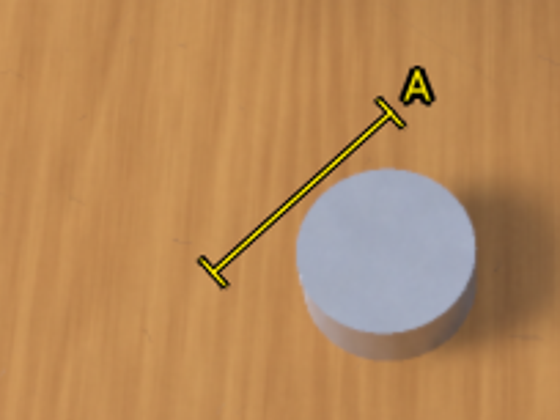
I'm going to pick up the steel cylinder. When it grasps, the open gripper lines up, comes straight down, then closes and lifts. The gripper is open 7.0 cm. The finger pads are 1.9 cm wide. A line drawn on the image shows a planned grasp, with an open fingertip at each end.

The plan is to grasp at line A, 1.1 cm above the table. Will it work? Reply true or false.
false
